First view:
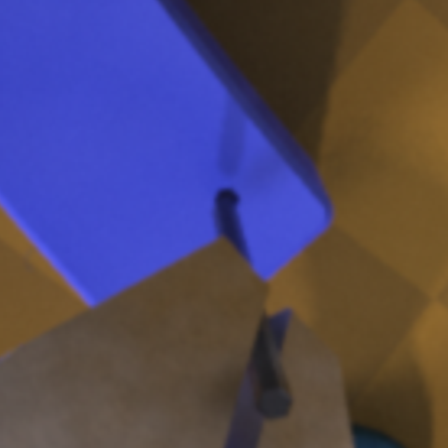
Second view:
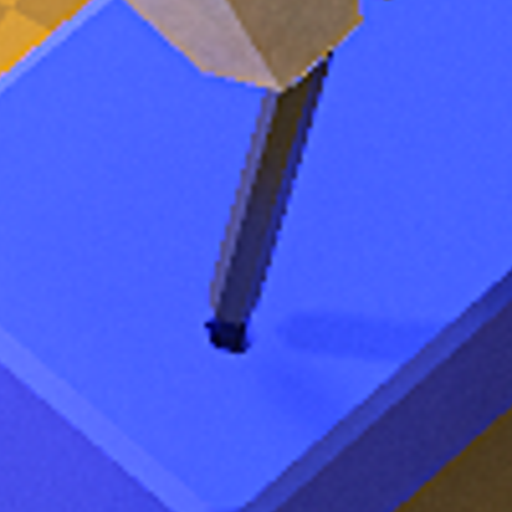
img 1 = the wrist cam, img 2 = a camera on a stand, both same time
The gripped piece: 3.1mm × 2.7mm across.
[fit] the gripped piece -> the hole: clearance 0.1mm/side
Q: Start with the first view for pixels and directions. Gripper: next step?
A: It's lined up and straight, so push it straight in.
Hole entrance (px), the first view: (226, 200)
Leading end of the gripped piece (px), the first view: (224, 209)
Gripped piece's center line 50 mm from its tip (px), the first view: (272, 395)
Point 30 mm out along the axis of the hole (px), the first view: (243, 285)
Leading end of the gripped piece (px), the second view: (231, 304)
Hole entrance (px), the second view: (232, 331)
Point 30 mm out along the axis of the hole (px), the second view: (326, 34)
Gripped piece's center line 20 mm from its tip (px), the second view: (285, 116)
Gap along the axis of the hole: 2.3 mm
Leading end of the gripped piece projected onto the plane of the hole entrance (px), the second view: (224, 325)
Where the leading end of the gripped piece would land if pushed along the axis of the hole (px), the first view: (223, 203)
